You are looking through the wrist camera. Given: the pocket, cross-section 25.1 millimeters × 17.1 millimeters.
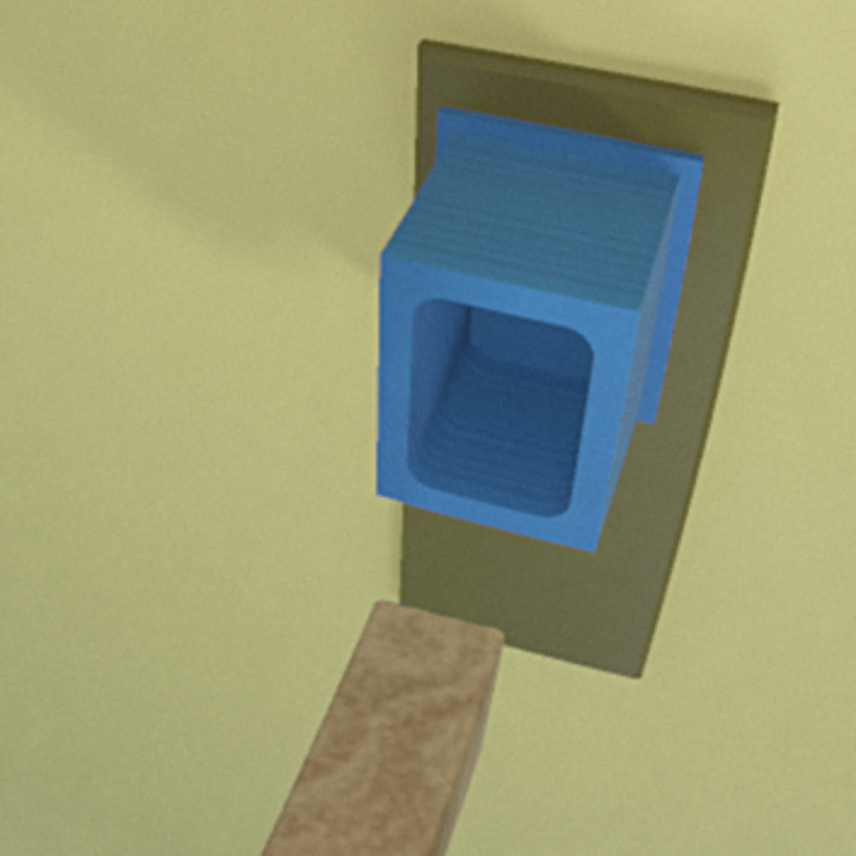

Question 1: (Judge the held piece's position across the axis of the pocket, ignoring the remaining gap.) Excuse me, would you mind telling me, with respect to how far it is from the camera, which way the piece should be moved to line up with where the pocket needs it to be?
Nearer the camera
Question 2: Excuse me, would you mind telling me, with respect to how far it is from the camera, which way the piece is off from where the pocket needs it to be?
Too far from the camera
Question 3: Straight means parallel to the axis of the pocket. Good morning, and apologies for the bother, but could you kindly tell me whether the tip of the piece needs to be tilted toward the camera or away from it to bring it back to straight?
Toward
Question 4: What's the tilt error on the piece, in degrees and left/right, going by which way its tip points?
2° left
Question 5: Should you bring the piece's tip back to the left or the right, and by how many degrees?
The right, 2°
